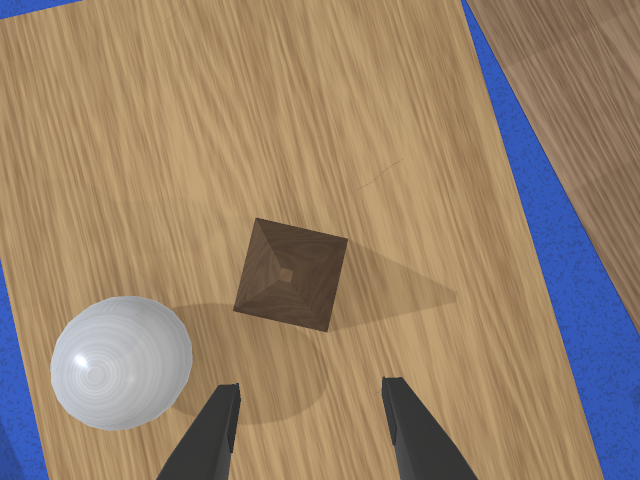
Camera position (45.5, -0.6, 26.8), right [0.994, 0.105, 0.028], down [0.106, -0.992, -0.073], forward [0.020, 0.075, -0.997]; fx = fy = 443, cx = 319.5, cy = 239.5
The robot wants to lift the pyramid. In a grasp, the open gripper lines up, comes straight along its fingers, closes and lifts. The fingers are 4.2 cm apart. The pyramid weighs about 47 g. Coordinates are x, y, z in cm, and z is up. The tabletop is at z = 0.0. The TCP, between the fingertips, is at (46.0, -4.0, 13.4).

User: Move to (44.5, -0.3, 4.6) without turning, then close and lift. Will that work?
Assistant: Yes

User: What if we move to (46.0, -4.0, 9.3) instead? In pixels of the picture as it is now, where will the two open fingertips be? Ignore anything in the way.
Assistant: (255, 362) and (363, 358)

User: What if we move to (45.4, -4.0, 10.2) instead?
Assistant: (237, 366) and (352, 361)
